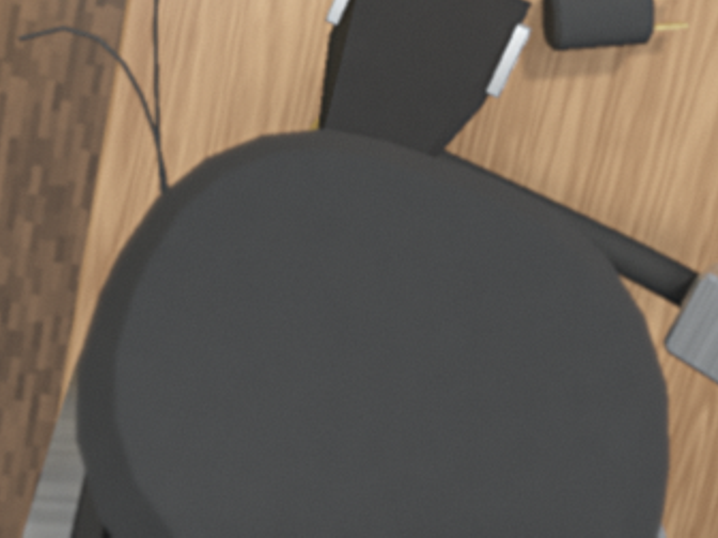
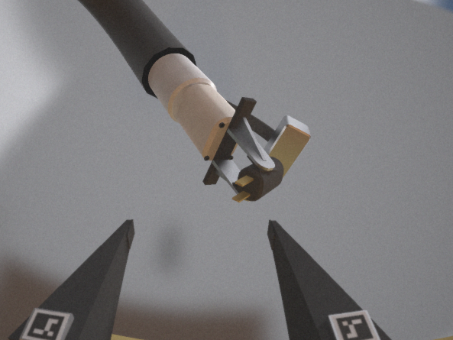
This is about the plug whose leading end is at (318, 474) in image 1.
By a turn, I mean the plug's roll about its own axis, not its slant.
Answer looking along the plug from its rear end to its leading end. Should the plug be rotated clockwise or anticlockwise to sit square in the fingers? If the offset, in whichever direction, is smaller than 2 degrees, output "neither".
anticlockwise
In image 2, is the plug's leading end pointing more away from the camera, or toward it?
toward
